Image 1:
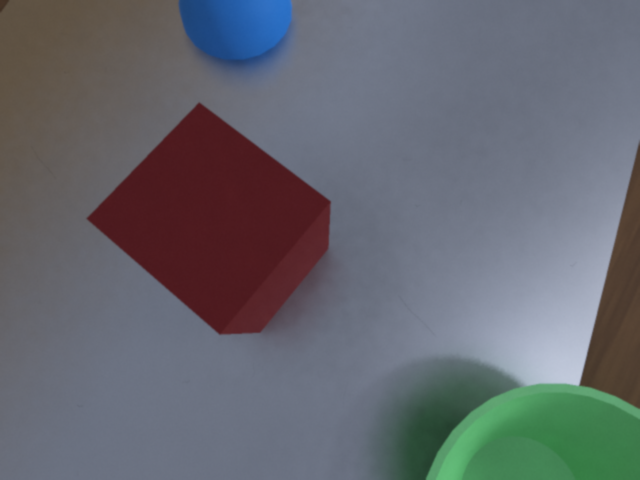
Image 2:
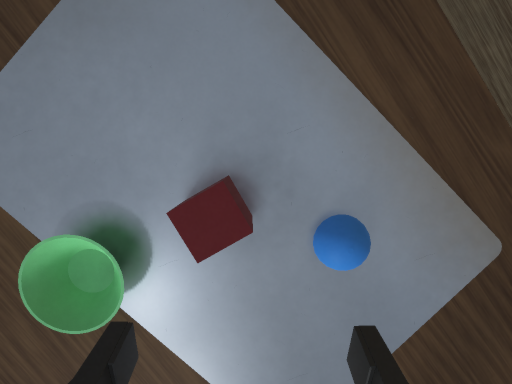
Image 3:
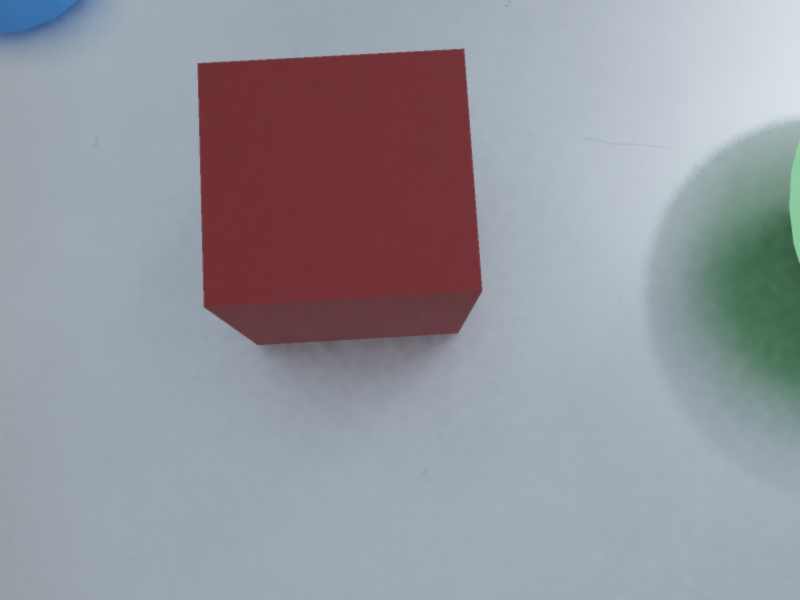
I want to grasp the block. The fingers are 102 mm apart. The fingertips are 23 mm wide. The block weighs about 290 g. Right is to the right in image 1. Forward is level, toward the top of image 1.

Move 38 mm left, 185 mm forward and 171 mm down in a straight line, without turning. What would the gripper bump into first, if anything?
Nothing
